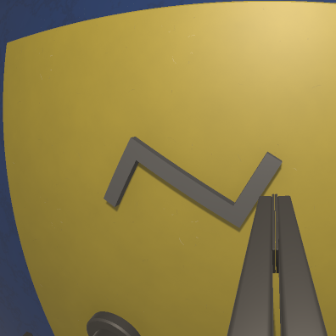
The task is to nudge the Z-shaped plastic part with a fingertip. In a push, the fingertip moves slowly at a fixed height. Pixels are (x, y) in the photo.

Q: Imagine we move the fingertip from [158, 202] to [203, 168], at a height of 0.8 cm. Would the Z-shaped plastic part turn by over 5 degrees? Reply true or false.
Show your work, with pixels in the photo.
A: In the photo, it goes mostly right.
The center of mass is at [184, 181].
The push's line passes through the center of mass.
Pushing right, through the center of mass, slides it with almost no turn.
Answer: false
